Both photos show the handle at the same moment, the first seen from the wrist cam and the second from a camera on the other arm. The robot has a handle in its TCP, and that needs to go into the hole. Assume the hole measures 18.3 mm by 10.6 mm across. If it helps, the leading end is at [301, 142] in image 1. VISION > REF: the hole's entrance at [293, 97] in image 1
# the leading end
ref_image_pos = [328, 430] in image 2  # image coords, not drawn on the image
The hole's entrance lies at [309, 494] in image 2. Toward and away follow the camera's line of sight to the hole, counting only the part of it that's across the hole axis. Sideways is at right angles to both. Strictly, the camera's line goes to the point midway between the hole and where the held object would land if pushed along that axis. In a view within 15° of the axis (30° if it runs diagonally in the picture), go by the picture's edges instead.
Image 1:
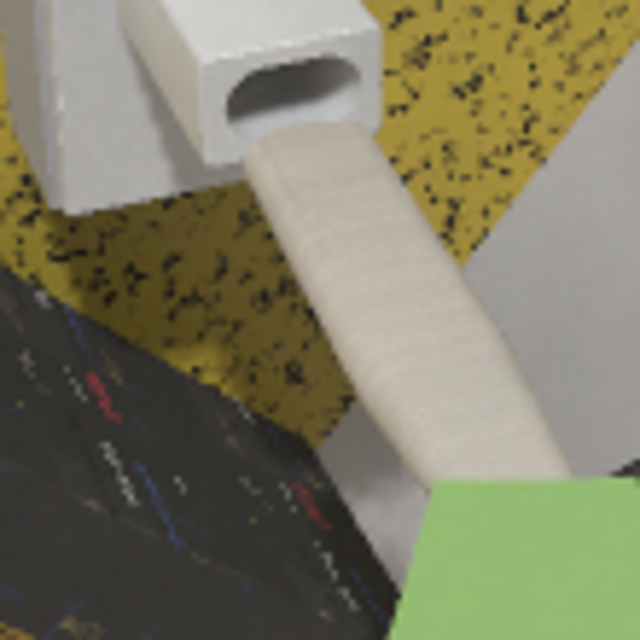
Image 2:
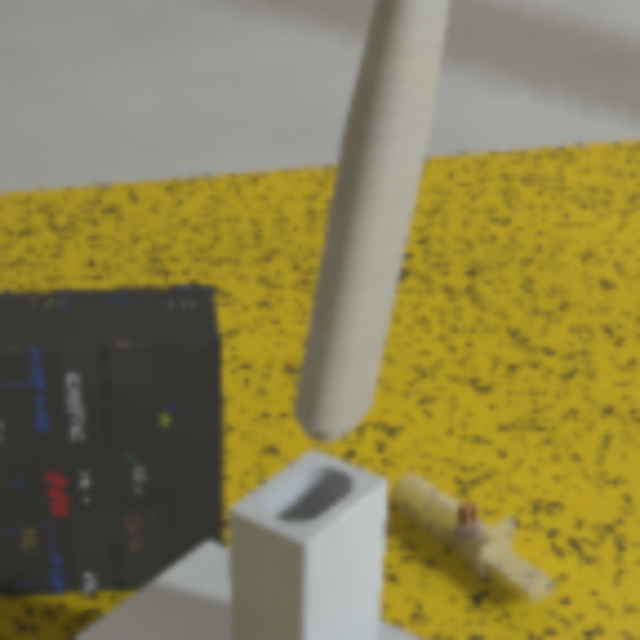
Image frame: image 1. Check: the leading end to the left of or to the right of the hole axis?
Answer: left
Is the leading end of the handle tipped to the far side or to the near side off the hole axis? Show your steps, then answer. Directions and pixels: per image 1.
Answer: Leading end at [301, 142]
50 mm back along its center line: [431, 366]
If it were straight, that would be at [476, 394]
The difference has a component of 45.5 px to the near side
At about 6.71 px/mm, that's 45.5 / 6.71 = 6.8 mm
Its rear end leans asin(6.8 / 50) = 8° that way, so its leading end points to the far side
Answer: far side
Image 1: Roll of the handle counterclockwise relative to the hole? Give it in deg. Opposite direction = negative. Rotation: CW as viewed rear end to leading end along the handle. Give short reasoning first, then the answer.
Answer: Across its leading end, its midline runs from [262, 149] to [340, 136]
Matched to the hole, that would run from [262, 148] to [340, 136]
So it's rolled about 1° counterclockwise
Answer: 1
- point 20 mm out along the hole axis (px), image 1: [353, 182]
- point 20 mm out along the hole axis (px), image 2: [312, 390]
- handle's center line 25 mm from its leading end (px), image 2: [355, 293]
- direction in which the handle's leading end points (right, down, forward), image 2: [-0.16, 0.79, 0.59]
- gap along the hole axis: 11.4 mm
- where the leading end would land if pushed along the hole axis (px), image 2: [326, 487]
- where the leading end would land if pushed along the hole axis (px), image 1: [269, 95]
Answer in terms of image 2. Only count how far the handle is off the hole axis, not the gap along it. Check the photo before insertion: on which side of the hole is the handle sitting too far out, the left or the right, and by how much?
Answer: The right, 2.8 mm
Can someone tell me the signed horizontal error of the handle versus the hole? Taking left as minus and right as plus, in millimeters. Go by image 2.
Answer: +2.8 mm
